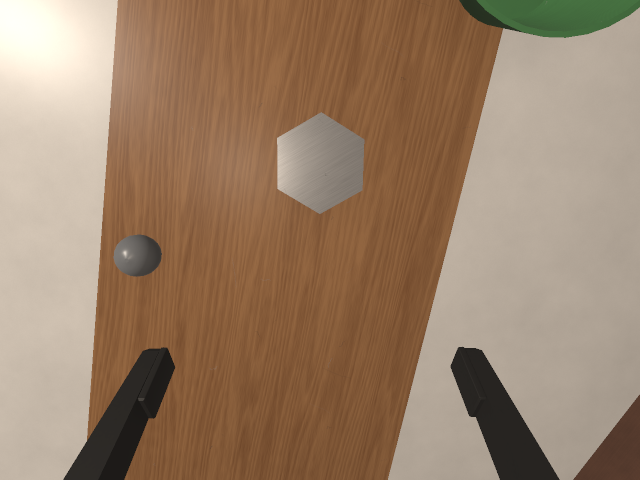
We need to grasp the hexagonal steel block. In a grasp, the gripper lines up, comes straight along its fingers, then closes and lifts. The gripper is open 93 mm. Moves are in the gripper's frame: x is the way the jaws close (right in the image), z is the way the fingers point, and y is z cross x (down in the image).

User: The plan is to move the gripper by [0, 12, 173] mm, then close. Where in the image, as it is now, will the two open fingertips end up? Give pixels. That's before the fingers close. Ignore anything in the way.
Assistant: [255, 175] and [373, 176]

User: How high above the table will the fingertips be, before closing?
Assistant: 13 mm

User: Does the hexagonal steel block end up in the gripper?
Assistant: Yes.

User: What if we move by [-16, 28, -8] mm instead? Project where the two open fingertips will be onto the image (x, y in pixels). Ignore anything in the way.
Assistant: [138, 423] and [397, 422]

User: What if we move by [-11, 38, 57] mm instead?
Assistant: [206, 308] and [379, 308]

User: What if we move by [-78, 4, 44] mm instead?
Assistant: [31, 276] and [243, 276]

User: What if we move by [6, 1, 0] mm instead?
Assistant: [192, 358] and [471, 357]
